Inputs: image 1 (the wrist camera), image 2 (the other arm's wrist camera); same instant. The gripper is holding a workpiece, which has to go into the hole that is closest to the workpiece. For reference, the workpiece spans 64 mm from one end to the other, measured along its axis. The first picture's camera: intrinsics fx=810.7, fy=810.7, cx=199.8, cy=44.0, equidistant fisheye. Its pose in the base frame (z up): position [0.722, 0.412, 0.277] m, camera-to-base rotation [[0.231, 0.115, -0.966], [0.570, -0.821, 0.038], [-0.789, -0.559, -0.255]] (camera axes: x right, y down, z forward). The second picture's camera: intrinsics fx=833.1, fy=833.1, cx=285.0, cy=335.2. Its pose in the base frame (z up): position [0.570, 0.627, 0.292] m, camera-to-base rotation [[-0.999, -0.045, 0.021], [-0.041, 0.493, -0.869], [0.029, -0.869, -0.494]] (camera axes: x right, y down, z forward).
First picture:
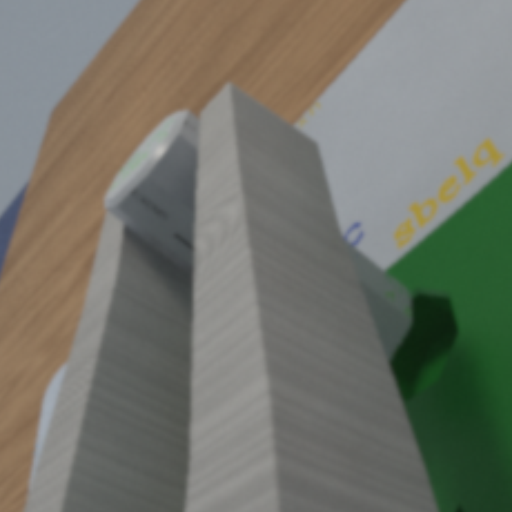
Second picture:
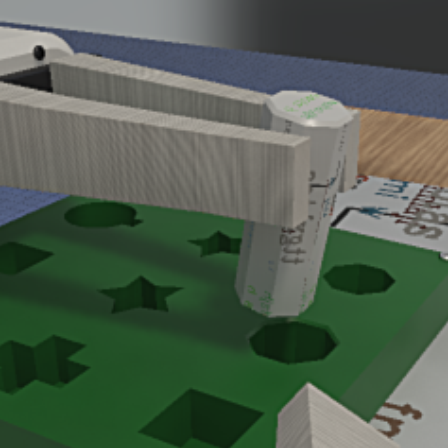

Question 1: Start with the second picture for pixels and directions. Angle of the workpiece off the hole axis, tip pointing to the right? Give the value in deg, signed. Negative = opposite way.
-8.0

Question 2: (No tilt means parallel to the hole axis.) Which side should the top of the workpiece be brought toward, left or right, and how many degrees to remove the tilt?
Left, 8.0°

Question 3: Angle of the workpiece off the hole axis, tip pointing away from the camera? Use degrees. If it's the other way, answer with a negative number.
+5.6

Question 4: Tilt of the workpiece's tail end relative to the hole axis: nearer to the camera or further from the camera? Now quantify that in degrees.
5.6 degrees nearer

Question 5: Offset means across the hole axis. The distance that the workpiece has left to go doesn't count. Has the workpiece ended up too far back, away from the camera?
Yes

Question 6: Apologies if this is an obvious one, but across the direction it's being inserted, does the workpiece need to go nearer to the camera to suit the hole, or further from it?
nearer

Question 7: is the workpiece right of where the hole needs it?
no

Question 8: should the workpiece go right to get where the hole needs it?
yes
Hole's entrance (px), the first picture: (407,345)
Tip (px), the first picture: (374,338)
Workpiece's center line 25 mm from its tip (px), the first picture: (290,274)
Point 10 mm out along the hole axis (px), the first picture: (378,328)
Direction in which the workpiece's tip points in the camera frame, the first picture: [0.76, 0.64, 0.11]
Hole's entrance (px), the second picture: (292,339)
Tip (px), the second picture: (272,297)
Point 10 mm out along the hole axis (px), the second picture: (293,312)
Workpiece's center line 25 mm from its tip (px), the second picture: (285,229)
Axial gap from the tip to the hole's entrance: 14.5 mm
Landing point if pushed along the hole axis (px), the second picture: (272,336)
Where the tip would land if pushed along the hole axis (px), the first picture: (418,363)
